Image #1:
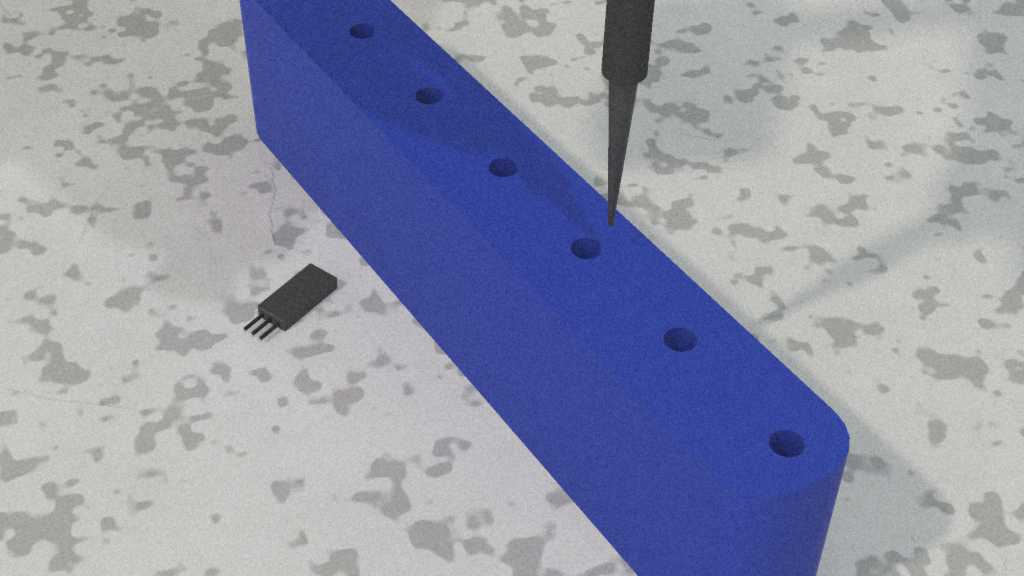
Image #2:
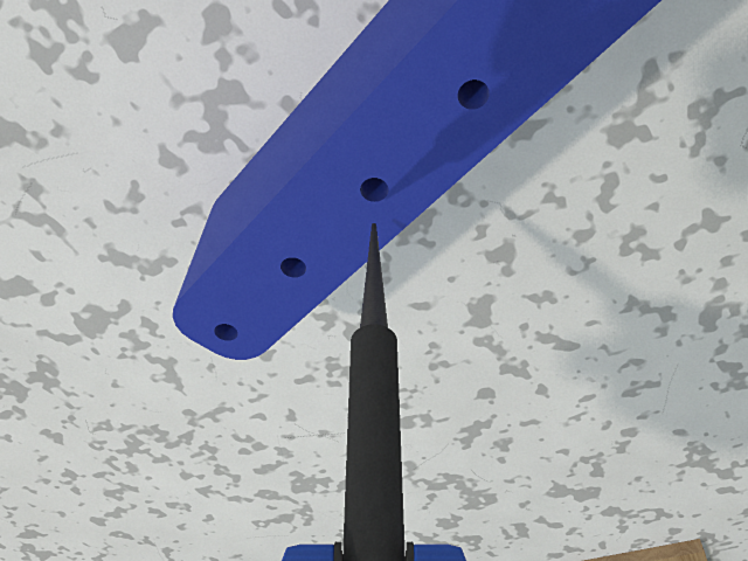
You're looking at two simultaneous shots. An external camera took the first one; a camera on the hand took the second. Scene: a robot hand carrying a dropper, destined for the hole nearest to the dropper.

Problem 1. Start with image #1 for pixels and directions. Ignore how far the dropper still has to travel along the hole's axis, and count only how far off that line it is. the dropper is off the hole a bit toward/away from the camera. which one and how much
toward, 0.7 mm

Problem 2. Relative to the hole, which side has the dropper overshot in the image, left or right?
Right

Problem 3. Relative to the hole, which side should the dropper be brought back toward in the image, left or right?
Left

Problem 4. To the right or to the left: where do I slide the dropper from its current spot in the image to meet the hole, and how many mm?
To the left, 4.5 mm

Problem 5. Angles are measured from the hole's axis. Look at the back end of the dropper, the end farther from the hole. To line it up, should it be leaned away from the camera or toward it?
Toward it

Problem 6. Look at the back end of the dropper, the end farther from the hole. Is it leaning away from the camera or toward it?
Away
